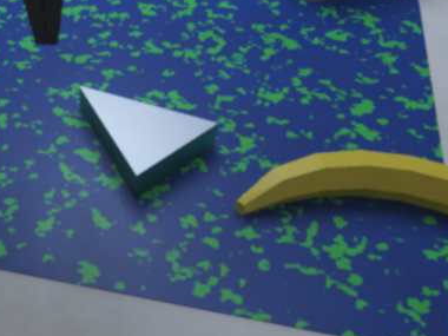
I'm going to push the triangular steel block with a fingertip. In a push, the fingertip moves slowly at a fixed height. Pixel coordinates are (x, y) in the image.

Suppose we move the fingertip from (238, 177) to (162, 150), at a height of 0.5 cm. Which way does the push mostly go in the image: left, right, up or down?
left

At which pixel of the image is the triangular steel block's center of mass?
(142, 137)

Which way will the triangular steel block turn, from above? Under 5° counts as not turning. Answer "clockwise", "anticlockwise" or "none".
none
